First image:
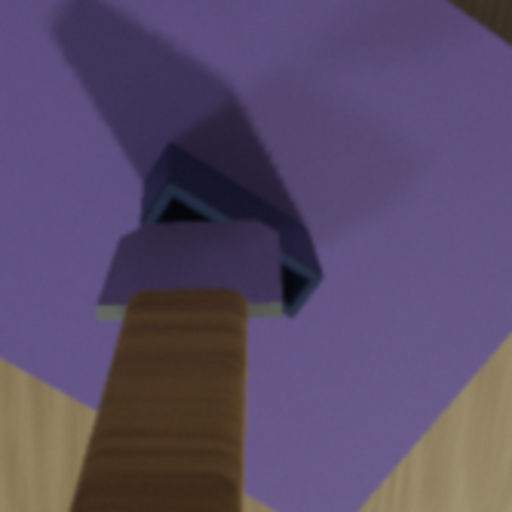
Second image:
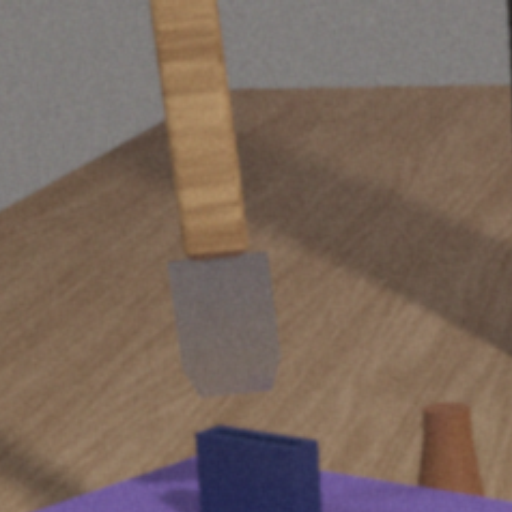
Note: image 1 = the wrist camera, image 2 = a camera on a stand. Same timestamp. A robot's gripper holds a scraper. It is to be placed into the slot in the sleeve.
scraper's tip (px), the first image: (201, 225)
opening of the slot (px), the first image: (232, 252)
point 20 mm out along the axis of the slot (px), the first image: (238, 296)
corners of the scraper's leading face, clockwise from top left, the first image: (146, 223), (257, 220), (257, 227), (146, 229)
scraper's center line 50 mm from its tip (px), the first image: (181, 357)
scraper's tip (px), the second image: (235, 393)
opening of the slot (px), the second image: (256, 436)
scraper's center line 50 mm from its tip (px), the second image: (210, 201)
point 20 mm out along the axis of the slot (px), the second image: (251, 359)
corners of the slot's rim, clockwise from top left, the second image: (206, 431), (220, 426), (307, 440), (292, 445)
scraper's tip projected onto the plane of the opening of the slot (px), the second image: (237, 428)
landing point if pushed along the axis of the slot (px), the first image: (200, 207)
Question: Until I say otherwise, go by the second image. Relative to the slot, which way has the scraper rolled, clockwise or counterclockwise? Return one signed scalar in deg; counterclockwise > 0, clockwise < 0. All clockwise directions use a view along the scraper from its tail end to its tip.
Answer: 35
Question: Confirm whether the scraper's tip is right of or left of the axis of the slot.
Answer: left
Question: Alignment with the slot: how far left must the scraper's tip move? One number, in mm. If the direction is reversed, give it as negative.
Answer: -5
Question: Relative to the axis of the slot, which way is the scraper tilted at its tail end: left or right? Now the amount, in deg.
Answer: left, 4°
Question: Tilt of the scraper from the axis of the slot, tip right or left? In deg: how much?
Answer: right, 4°
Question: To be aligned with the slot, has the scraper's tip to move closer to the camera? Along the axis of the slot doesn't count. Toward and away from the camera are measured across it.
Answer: yes
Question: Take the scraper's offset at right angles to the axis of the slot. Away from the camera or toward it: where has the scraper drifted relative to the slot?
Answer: Away from it
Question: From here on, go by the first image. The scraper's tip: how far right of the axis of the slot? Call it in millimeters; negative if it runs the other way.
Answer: -5
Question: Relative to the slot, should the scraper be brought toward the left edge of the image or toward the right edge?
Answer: It should be brought toward the right edge.
